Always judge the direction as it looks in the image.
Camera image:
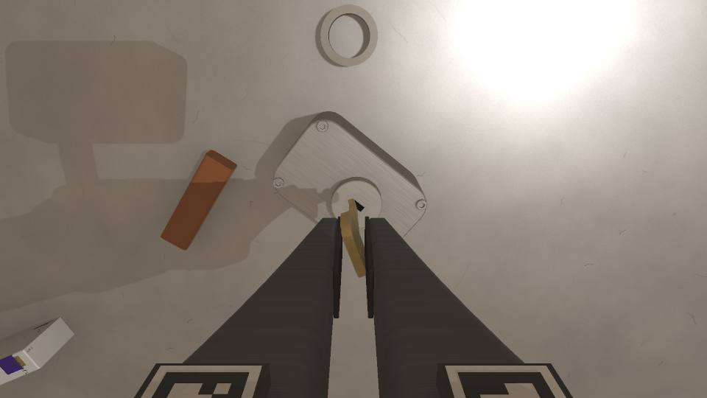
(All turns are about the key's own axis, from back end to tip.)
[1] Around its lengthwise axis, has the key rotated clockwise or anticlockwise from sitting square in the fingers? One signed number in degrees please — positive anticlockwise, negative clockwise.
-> +19
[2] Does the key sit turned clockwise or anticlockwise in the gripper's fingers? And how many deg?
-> 19° anticlockwise
